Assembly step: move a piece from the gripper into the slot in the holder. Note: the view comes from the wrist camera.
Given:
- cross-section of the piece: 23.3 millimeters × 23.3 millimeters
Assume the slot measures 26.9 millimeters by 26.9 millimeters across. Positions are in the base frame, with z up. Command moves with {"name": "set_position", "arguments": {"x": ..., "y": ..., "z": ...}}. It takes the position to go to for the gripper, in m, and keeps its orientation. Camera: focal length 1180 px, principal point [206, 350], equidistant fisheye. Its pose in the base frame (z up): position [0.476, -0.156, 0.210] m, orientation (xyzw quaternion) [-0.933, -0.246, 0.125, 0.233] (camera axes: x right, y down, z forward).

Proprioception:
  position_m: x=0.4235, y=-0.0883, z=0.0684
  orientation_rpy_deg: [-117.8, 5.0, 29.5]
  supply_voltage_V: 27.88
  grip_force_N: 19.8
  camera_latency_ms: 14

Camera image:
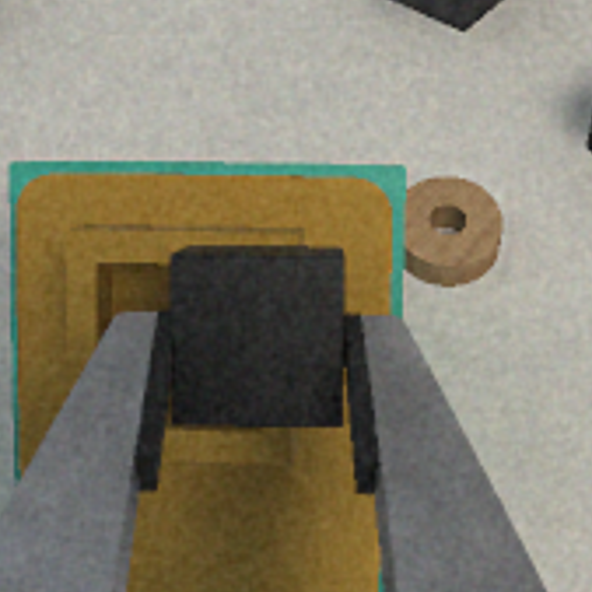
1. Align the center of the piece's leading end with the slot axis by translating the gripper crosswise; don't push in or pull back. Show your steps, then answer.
Now at x=0.4235, y=-0.0883, z=0.0684
Move by x=-0.0112, y=-0.0099, z=-0.0034
x: 0.4235 - 0.0112 = 0.4123
y: -0.0883 - 0.0099 = -0.0982
z: 0.0684 - 0.0034 = 0.0650
Answer: {"name": "set_position", "arguments": {"x": 0.4123, "y": -0.0982, "z": 0.0650}}
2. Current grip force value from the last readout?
19.8 N
